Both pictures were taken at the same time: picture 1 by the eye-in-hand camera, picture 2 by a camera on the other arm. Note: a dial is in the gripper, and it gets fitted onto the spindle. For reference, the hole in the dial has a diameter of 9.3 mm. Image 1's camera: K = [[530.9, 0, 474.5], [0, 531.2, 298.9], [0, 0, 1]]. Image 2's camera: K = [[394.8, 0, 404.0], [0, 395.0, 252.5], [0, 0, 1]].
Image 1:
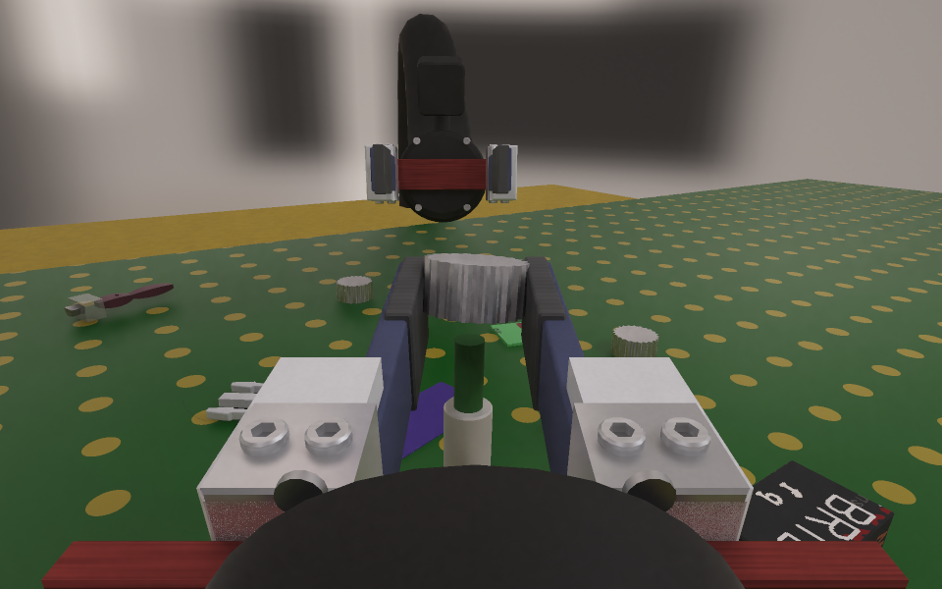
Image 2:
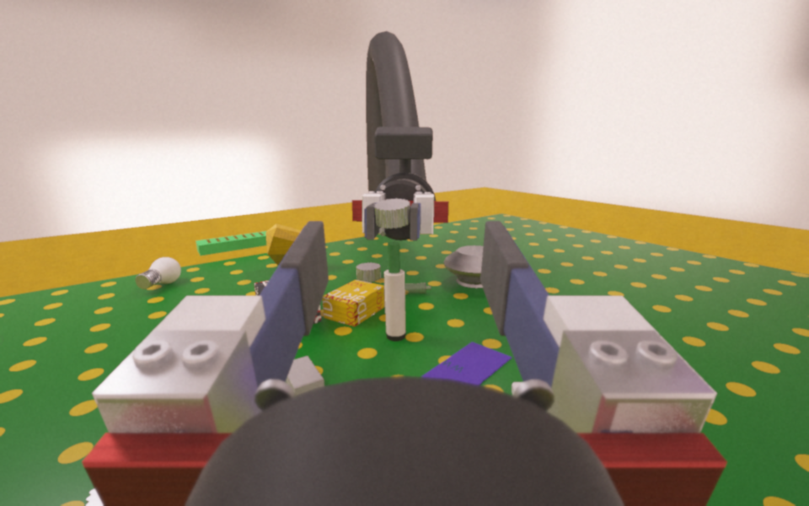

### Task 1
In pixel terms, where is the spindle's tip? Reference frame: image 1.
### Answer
(469, 339)

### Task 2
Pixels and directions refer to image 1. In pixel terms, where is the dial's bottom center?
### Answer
(473, 311)

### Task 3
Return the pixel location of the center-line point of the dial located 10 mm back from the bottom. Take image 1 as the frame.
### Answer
(475, 274)

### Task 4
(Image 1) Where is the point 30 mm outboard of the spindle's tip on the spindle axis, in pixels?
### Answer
(471, 239)

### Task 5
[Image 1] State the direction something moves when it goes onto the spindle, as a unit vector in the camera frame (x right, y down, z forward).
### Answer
[-0.02, 0.94, 0.34]

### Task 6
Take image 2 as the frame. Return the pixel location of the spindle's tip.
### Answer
(393, 243)

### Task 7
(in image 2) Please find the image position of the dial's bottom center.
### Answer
(393, 221)

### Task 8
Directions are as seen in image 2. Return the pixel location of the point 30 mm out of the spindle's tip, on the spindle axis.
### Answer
(392, 202)

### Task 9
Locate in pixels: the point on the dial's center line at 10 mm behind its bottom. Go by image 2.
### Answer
(392, 209)

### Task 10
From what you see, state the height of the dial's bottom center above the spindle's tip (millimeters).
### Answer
14

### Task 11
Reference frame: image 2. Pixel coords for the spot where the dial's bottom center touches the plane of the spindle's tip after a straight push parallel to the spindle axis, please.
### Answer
(393, 239)

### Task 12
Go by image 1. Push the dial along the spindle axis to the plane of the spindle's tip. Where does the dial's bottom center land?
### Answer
(472, 358)

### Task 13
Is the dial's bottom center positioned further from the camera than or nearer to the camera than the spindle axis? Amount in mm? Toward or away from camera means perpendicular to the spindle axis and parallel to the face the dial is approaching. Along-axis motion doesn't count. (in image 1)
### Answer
13 mm nearer

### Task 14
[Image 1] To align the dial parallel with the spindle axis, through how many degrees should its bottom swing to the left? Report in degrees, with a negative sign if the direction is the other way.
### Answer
-2.3

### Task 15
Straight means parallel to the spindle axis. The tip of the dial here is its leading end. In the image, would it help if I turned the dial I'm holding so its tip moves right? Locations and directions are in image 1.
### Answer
Yes

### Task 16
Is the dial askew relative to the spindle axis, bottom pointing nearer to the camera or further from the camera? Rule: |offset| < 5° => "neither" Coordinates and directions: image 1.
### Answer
Nearer

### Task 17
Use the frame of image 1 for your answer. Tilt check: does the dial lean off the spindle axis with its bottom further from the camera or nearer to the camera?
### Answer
Nearer

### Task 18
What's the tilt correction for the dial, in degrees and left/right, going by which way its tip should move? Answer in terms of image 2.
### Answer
3.1° left

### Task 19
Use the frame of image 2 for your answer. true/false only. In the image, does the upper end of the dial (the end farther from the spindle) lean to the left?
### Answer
true
